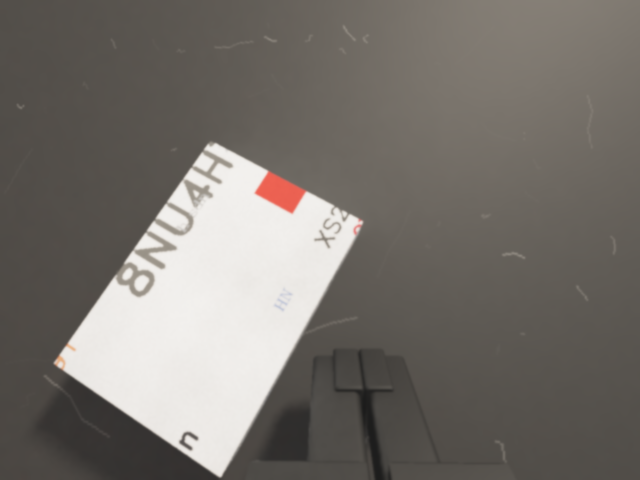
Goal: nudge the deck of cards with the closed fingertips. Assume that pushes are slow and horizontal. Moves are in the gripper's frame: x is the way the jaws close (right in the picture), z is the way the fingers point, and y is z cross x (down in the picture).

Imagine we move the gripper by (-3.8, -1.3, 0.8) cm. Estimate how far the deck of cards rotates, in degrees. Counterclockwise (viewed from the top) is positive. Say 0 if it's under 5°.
-18

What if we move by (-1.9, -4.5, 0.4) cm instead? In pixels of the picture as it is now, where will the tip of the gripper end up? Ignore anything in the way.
(294, 229)
